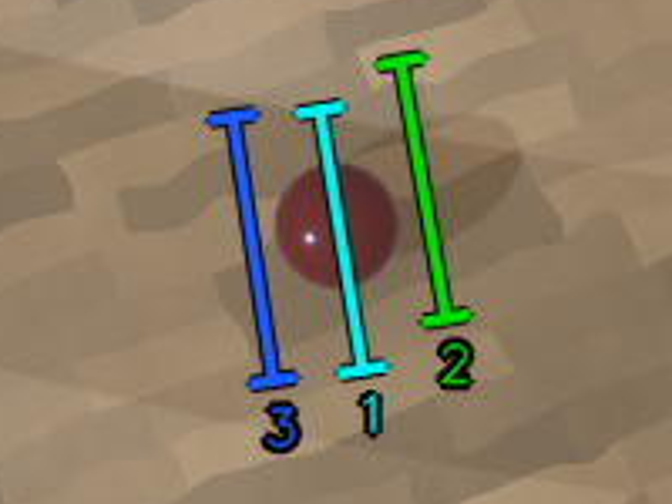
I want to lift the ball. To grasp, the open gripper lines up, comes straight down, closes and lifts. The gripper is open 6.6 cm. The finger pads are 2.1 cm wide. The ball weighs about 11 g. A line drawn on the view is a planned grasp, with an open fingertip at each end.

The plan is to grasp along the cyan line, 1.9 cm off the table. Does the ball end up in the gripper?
Yes
